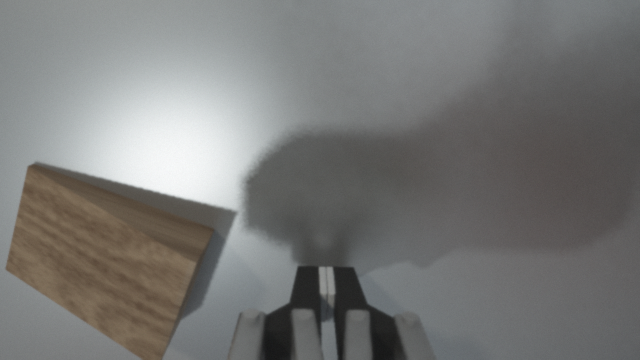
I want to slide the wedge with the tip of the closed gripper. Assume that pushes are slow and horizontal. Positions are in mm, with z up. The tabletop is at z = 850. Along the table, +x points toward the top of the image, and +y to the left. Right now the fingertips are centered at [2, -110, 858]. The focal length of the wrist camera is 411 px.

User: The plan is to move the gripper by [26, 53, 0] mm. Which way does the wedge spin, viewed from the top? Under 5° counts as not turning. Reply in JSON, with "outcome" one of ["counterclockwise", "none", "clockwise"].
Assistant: {"outcome": "counterclockwise"}

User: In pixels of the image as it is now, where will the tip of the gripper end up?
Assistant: [172, 216]

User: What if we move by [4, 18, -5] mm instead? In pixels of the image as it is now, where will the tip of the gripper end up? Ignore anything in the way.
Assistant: [276, 263]

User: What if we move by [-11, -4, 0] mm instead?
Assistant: [336, 306]

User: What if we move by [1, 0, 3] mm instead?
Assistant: [325, 281]
